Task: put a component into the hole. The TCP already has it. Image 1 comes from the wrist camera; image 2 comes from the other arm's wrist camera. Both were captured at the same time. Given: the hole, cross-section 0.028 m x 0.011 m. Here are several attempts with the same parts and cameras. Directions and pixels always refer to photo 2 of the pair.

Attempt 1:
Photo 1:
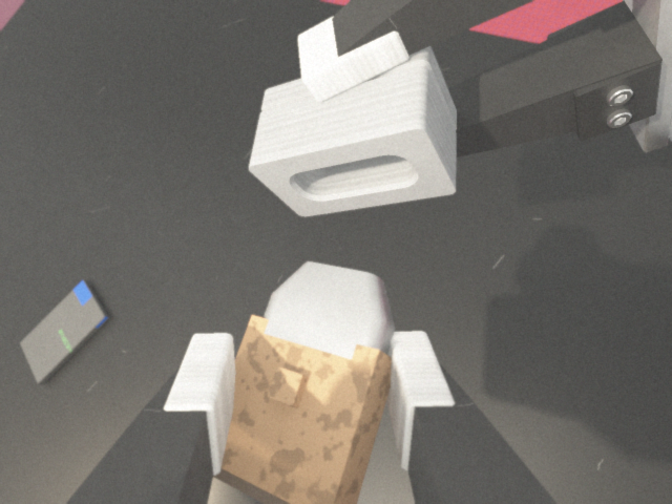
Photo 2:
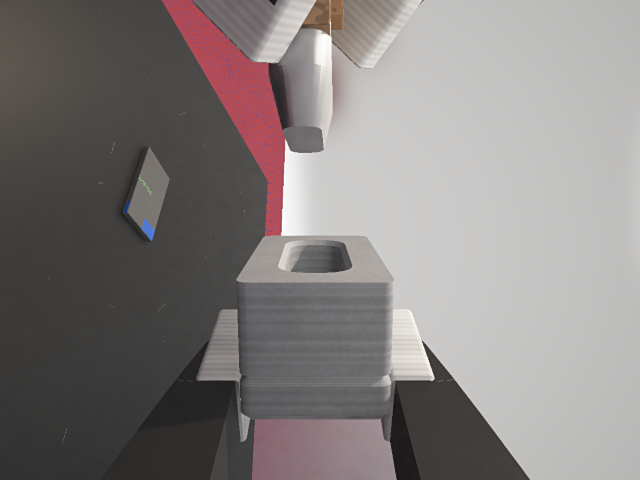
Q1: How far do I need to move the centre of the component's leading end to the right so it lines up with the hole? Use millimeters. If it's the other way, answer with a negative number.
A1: 2.0

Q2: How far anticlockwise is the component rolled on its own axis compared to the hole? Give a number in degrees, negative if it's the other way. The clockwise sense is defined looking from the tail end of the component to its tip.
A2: -3

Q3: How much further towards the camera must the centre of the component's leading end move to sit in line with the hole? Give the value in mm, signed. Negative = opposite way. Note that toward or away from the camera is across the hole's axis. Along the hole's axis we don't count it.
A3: 0.4

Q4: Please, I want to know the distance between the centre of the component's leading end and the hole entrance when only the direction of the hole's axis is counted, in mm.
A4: 21.6

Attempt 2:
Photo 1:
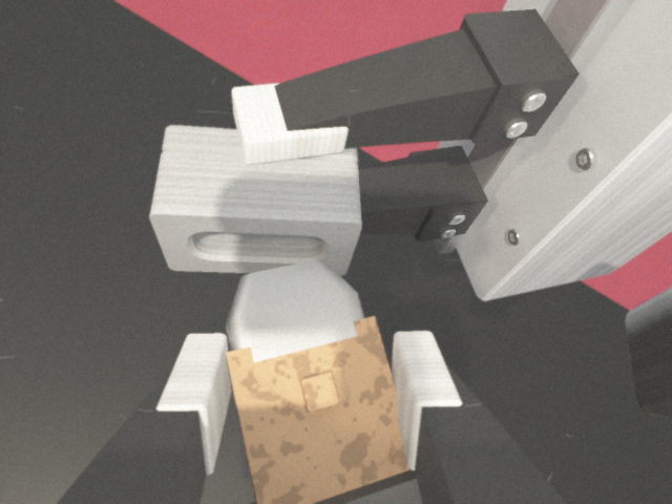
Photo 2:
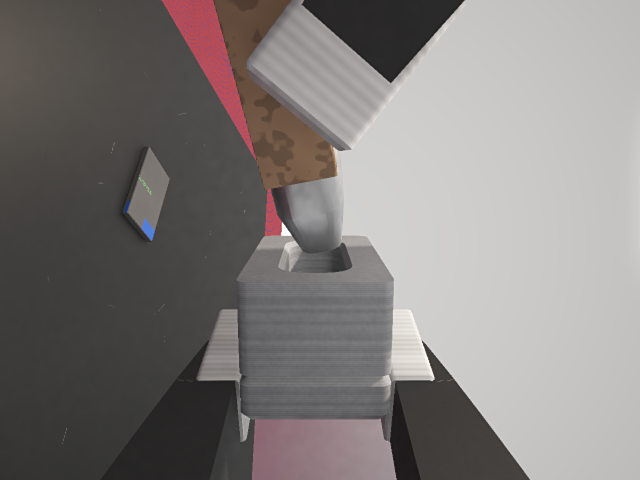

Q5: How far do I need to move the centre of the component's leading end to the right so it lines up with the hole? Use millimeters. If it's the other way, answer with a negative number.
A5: -1.3

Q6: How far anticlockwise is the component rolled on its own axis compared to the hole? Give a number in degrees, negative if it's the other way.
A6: -3

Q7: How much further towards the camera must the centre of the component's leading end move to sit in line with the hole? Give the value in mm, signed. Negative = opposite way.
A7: -5.3

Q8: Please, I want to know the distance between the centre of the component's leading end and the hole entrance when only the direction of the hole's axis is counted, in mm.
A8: 5.7
